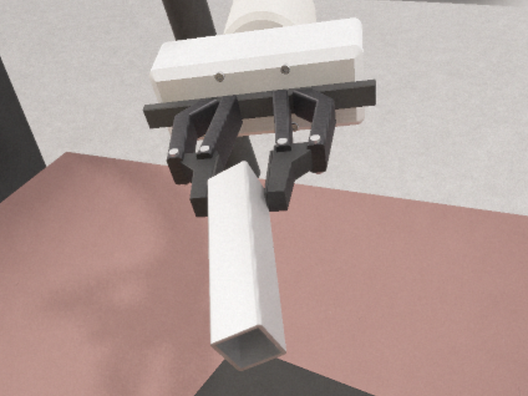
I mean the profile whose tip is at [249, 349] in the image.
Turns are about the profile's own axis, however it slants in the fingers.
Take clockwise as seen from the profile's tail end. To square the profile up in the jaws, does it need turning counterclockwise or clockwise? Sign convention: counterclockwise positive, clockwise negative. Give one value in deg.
18
